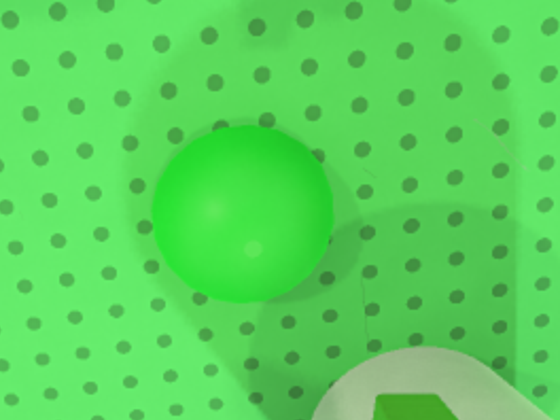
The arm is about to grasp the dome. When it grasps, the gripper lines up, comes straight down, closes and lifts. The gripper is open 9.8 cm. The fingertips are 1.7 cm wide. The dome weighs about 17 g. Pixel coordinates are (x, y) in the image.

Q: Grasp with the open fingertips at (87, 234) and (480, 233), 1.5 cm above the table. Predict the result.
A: It slips out of the fingers as they lift.
